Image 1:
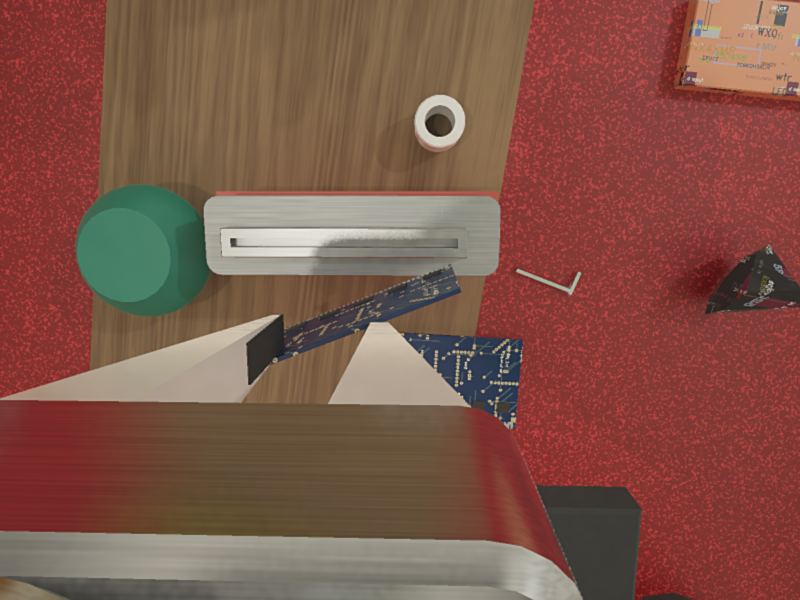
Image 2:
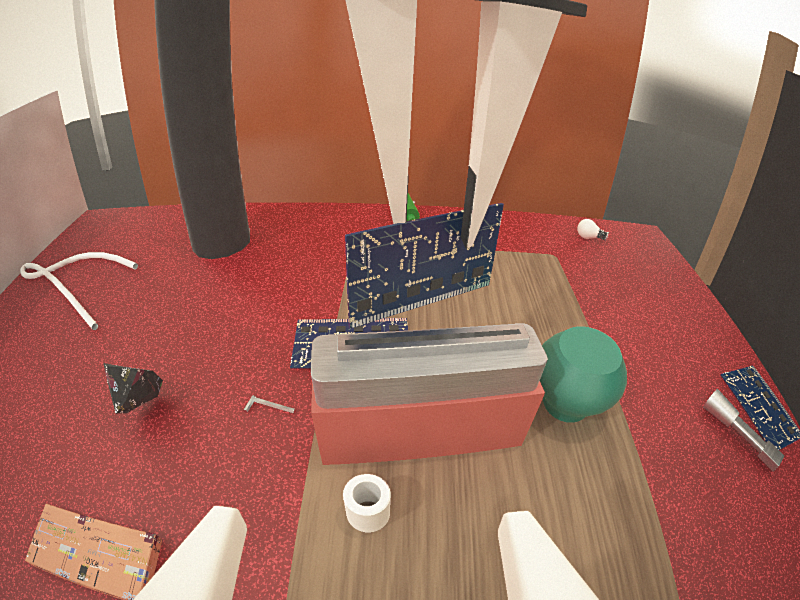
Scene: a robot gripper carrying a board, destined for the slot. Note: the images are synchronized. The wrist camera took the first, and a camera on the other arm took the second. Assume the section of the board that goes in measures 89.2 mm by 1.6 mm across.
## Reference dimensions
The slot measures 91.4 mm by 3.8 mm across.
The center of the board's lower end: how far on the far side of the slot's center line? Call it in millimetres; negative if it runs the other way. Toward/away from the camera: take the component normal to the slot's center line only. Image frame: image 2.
24.1
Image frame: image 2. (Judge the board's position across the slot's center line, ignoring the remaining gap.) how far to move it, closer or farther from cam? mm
closer, 24.1 mm
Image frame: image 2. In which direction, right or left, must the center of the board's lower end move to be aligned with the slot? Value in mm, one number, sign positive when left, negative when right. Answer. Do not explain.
-7.7
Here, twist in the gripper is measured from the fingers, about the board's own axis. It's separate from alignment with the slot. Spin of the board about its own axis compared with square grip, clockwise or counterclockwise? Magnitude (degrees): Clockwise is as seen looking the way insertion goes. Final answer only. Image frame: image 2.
counterclockwise, 22°
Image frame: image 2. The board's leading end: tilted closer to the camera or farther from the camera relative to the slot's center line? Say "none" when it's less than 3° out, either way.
none
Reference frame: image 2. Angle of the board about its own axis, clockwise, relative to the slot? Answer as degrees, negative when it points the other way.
-22
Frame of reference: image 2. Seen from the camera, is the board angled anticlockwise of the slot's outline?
Yes
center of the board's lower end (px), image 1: (348, 305)
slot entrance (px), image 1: (343, 243)
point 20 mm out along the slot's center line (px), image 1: (336, 247)
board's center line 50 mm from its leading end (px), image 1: (327, 338)
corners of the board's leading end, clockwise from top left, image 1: (253, 340), (445, 265), (447, 269), (255, 343)
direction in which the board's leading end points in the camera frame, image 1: [0.04, -0.20, 0.98]
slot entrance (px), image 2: (436, 337)
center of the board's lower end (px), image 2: (424, 304)
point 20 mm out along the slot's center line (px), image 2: (439, 306)
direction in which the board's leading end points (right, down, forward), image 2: [-0.04, 0.80, 0.60]
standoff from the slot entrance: 0.9 mm
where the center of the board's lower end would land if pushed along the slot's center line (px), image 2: (424, 305)
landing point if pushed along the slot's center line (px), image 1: (348, 305)
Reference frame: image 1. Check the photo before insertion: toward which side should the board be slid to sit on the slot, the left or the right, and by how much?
The left, 1.8 mm
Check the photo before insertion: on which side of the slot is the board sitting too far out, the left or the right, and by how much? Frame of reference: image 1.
The right, 1.8 mm
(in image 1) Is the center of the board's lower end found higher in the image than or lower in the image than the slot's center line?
lower
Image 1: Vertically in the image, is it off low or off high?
Low
